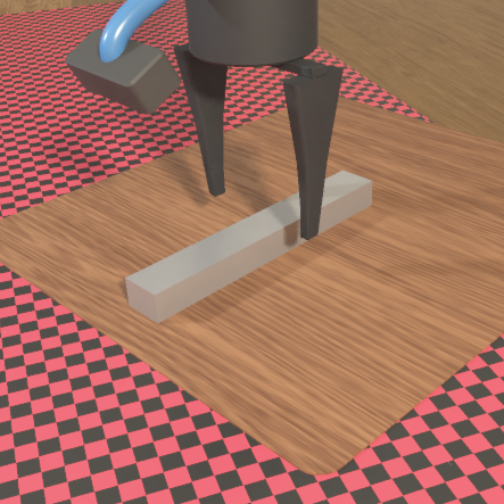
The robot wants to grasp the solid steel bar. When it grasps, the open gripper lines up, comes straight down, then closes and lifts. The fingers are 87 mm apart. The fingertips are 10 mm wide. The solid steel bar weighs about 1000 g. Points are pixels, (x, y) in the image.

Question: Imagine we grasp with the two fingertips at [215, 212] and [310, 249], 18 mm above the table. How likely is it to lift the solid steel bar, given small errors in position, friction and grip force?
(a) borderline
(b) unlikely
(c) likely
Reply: a
